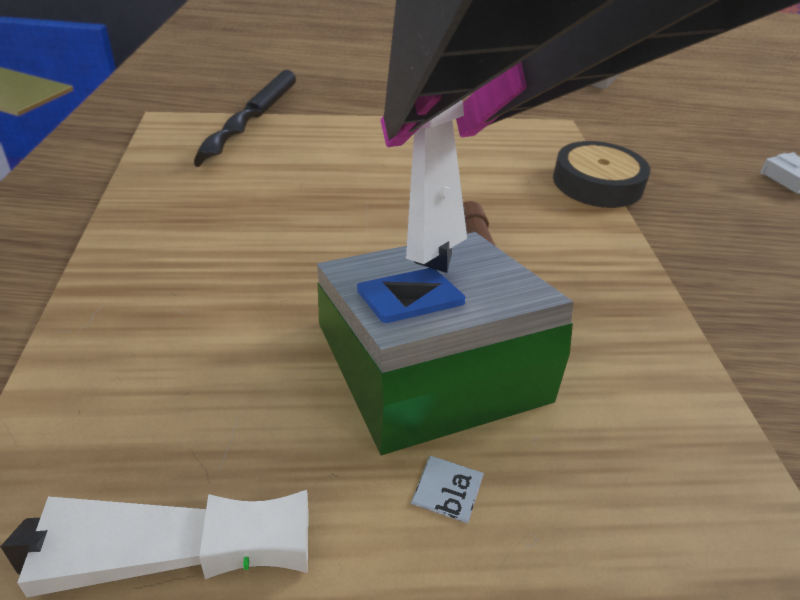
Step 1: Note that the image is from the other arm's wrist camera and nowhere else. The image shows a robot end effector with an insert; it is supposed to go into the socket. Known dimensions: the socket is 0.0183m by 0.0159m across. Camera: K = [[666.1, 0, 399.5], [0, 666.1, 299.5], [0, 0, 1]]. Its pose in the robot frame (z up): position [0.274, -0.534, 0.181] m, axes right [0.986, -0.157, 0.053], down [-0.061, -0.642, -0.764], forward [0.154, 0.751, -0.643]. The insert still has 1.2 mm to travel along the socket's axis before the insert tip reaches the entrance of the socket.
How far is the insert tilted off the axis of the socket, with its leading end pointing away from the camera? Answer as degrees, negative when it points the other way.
0.5
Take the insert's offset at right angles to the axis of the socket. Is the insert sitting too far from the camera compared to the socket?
Yes
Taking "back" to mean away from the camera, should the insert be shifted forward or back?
forward
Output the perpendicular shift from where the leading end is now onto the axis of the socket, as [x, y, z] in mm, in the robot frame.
[-13.0, -15.3, 2.8]
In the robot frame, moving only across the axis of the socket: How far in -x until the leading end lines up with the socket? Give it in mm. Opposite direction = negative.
13
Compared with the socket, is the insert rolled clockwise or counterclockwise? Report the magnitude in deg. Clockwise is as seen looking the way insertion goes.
counterclockwise, 27.6°
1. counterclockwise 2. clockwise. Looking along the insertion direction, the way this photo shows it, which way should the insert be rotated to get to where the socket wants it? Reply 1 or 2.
2
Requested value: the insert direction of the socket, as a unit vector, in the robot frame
[0.05, -0.22, -0.97]
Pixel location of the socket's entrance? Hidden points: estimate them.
(409, 290)
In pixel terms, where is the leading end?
(437, 264)
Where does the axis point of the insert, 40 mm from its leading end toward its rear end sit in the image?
(434, 153)
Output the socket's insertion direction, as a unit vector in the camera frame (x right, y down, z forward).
[0.03, 0.88, 0.47]
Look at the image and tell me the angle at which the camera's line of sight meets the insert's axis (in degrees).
64.4°
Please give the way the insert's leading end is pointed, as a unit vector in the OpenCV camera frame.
[0.05, 0.88, 0.48]
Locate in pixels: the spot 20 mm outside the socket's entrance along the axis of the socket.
(408, 234)
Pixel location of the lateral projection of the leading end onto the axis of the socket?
(409, 287)
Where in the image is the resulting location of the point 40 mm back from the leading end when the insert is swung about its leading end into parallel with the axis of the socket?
(436, 153)
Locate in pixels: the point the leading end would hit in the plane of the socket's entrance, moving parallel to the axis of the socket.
(437, 267)
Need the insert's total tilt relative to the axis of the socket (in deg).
1.2°
